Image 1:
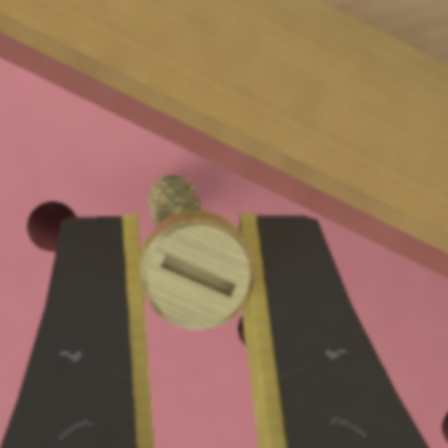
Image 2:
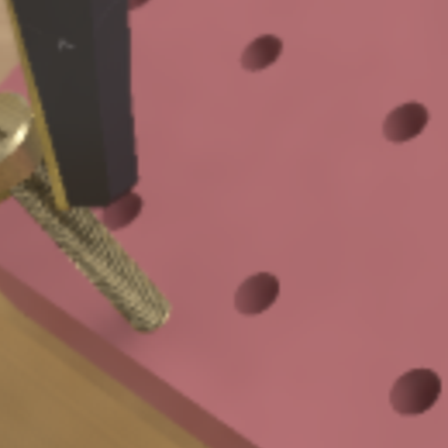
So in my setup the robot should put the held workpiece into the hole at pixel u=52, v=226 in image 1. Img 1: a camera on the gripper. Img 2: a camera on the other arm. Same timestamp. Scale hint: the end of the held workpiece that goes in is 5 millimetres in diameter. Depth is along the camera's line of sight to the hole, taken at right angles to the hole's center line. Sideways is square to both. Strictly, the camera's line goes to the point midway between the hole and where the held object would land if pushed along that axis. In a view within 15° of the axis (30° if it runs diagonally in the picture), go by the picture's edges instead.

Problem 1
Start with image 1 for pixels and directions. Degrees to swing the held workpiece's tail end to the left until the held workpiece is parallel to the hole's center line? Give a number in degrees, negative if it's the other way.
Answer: -1
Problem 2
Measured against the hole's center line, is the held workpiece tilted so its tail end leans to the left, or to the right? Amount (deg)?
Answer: left, 1 degree
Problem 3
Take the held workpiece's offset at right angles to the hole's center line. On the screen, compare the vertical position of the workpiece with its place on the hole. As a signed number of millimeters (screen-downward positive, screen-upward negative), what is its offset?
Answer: -3.1 mm
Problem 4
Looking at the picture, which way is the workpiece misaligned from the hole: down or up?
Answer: Up
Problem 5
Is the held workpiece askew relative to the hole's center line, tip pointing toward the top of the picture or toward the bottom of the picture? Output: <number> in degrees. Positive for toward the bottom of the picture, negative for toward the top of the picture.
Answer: 0
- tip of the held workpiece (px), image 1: x=171, y=197
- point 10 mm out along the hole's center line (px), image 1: x=53, y=248
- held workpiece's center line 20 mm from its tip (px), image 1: x=186, y=239
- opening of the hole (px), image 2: x=256, y=293
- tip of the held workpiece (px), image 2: x=151, y=315
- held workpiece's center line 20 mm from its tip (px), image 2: x=58, y=210
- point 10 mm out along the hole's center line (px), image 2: x=213, y=240
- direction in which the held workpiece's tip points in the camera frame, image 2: [0.46, 0.52, 0.72]
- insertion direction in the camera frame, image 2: [0.47, 0.53, 0.71]
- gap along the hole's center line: 0.2 mm
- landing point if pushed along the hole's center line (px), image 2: x=152, y=316
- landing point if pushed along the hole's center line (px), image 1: x=171, y=196
